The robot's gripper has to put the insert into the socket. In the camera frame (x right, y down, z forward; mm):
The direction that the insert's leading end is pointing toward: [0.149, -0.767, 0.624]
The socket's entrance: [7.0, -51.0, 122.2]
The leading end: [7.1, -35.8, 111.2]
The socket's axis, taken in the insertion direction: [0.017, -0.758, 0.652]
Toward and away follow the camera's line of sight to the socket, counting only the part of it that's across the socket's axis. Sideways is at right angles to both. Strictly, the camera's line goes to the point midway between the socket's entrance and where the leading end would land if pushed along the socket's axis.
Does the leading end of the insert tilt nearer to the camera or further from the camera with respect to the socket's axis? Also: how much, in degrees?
1° nearer
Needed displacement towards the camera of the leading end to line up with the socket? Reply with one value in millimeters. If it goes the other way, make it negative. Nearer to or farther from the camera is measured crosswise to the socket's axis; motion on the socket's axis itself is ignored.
1.6
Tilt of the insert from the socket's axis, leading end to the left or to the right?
right
